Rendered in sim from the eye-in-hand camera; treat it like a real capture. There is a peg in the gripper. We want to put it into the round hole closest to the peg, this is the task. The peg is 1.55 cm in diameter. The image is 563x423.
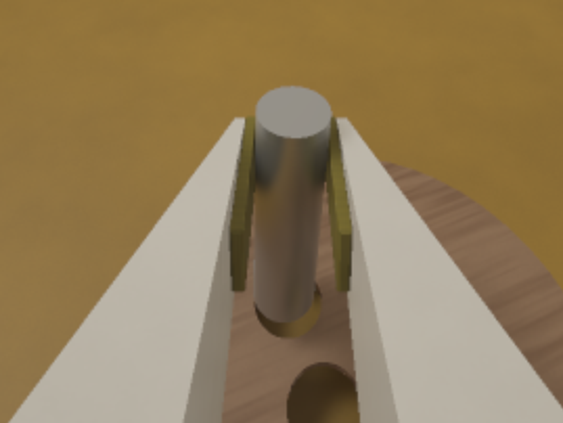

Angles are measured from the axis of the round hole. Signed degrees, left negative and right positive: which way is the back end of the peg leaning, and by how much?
+2°

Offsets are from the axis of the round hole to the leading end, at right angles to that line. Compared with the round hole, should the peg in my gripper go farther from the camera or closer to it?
It should go farther from the camera.

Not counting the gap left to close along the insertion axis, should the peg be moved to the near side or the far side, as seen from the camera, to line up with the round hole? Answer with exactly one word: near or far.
far

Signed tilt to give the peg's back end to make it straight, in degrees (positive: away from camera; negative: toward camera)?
-6°

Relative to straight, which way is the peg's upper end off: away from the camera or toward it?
Its upper end is off away from the camera.

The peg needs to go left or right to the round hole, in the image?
Right

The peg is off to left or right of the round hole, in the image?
Left

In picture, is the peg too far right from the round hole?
No
